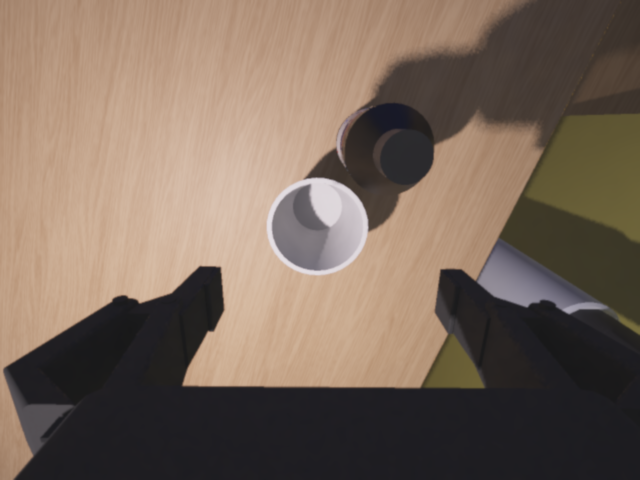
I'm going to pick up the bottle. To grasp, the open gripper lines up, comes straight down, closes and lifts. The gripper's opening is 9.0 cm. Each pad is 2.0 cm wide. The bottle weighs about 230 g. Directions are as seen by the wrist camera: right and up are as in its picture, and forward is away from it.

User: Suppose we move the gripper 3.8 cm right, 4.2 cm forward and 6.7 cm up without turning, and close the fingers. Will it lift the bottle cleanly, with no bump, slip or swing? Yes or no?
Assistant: Yes
